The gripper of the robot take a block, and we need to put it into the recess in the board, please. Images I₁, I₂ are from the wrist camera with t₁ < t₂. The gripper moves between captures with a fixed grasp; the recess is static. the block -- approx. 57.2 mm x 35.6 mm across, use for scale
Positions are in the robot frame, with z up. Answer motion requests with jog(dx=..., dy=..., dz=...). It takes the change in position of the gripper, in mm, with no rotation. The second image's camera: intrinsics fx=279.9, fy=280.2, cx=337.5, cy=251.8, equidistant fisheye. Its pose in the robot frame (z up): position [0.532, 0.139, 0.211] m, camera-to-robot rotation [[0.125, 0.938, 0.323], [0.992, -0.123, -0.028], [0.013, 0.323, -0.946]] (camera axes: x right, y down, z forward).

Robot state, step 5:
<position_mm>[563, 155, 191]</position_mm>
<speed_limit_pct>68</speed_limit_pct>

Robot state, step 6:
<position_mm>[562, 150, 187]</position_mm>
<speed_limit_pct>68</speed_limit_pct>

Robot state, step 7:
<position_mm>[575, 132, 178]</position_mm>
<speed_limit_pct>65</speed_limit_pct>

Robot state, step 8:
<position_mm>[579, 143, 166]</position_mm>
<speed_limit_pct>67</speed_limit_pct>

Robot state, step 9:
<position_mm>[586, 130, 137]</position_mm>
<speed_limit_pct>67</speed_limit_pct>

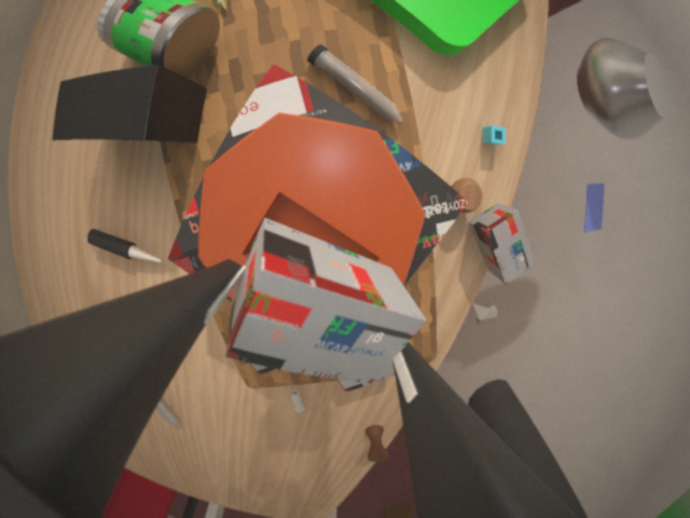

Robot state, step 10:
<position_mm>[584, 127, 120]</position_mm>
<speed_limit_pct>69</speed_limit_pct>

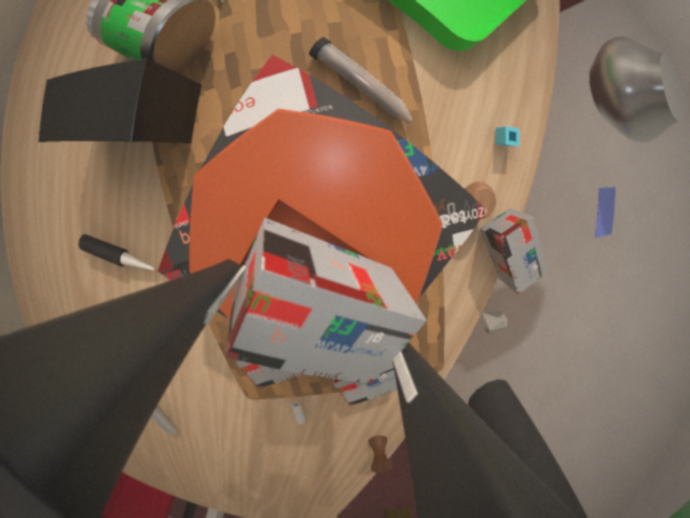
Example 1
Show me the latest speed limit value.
69%
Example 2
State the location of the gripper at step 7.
[575, 132, 178]
